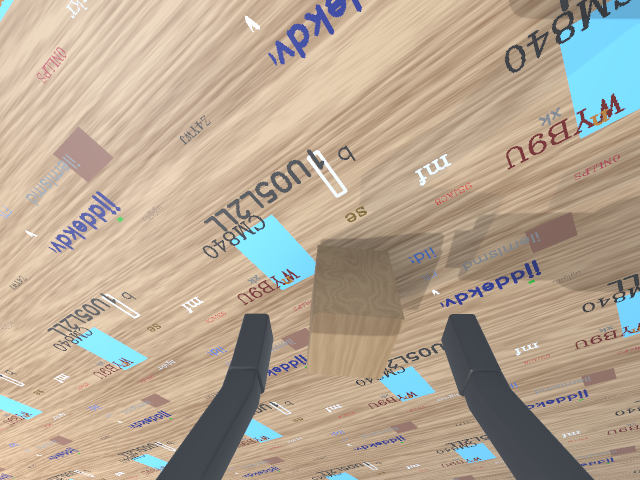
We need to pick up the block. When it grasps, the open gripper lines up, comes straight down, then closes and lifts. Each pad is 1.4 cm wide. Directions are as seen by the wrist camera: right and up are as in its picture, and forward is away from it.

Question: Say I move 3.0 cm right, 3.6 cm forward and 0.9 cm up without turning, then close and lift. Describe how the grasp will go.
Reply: A finger hits the block on the way in.

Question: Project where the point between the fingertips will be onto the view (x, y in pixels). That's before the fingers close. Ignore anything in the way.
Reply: (406, 290)
